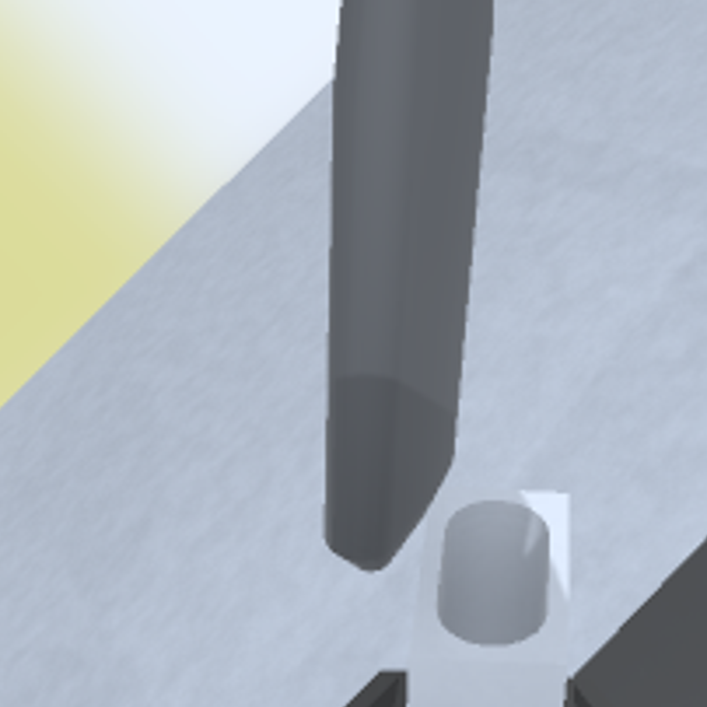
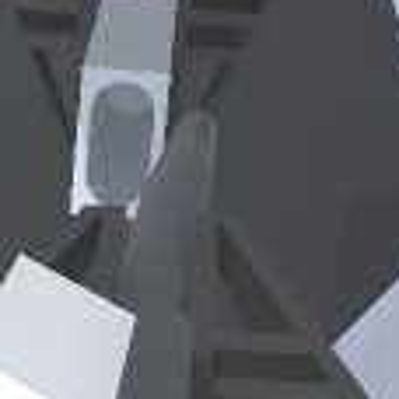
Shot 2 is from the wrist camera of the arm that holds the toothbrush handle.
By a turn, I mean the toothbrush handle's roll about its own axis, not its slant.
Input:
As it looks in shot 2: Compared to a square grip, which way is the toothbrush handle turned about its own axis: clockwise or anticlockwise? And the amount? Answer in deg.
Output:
24 degrees clockwise
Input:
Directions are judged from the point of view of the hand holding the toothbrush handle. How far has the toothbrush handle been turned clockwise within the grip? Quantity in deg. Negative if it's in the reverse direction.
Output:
24
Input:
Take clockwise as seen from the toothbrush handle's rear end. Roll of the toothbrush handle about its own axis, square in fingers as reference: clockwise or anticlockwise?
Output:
clockwise
